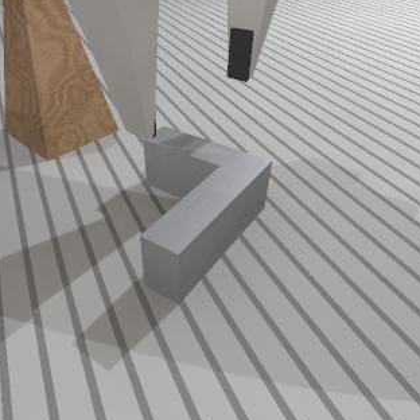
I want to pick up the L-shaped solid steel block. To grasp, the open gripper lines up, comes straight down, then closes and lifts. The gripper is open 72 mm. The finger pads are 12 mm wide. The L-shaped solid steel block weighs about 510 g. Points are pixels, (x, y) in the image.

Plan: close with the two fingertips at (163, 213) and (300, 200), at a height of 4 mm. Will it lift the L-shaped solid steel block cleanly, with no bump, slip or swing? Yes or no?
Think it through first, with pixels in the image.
Way in: clear.
The fingers overlap it by 24 mm from their tips.
Width at the pads: 32 mm
Once gripped, the pads press on it about 20° from head-on.
Weight: about 510 g
Center of mass: (202, 198), 18 mm horizontally from the middle of where it's gripped
The pads can hold that.
Answer: Yes
